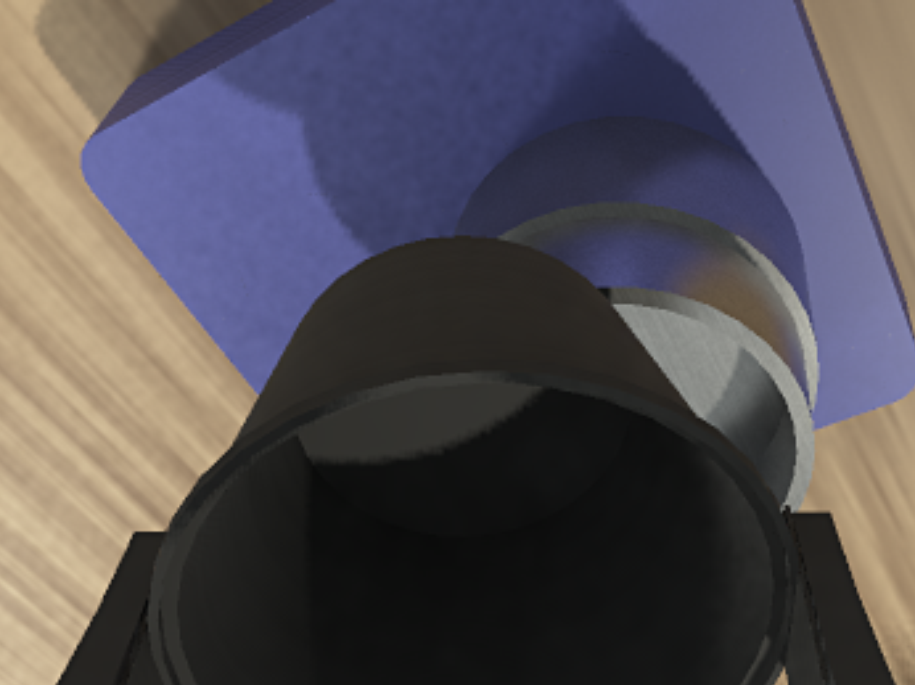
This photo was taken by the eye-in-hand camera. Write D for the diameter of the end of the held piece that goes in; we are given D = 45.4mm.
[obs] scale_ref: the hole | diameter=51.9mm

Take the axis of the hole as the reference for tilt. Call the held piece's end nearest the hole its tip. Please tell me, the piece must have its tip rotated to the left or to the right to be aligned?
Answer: To the right.

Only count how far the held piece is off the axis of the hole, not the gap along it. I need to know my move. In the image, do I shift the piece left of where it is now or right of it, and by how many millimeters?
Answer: Right of it, 21.4 mm

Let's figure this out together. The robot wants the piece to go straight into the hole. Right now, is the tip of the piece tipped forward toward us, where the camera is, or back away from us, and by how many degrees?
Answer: Back away from us, 2.2 degrees.

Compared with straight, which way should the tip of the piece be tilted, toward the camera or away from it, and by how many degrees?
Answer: Toward the camera, 2.2°

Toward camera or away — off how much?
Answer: 15.9 mm toward the camera.

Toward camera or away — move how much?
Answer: 15.9 mm away from the camera.

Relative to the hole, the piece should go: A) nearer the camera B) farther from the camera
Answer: B
